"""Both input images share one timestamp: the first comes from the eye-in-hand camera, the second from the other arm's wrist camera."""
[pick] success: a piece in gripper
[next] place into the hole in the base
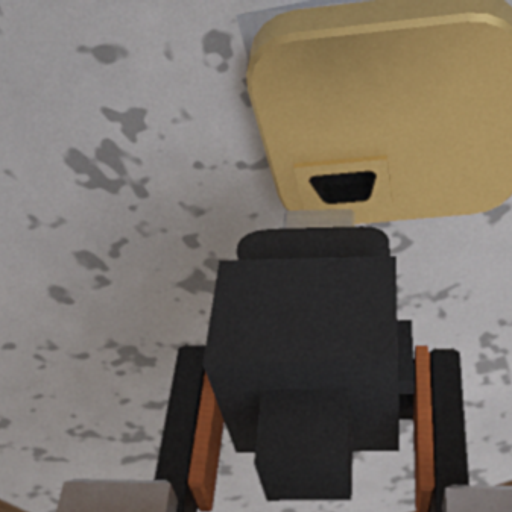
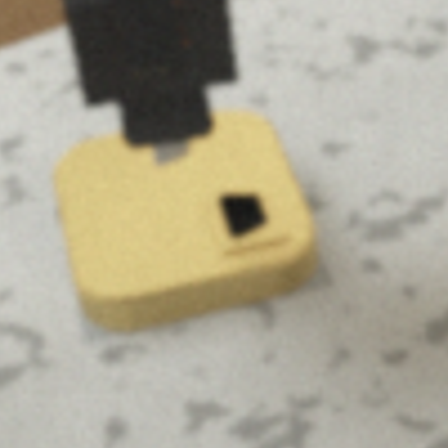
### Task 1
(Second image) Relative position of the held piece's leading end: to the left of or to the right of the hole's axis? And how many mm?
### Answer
Left, 12.7 mm

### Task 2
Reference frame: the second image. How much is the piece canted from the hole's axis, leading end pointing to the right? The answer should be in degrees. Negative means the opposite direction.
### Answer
0

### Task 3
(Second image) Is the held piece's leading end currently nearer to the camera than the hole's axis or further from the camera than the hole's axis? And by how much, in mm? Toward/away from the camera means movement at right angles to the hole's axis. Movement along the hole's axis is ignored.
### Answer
Nearer, 3.6 mm

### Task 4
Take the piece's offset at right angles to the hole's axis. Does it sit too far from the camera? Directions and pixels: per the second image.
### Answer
No.

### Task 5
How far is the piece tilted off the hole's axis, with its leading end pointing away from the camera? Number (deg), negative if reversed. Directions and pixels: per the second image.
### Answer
0

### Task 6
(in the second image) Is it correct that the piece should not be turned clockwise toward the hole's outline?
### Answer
Yes
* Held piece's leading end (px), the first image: [320, 222]
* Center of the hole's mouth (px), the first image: [344, 188]
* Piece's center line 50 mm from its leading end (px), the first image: [307, 441]
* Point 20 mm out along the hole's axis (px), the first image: [342, 252]
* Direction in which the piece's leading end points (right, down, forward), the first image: [0.02, -0.82, 0.58]
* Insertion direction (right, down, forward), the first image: [0.02, -0.82, 0.58]
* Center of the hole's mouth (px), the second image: [243, 212]
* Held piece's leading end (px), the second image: [170, 144]
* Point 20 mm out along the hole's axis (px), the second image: [233, 139]
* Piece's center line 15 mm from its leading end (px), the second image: [160, 83]
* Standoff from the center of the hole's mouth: 24.0 mm
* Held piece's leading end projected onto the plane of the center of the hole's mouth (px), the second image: [185, 233]
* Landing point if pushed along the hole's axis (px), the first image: [325, 144]
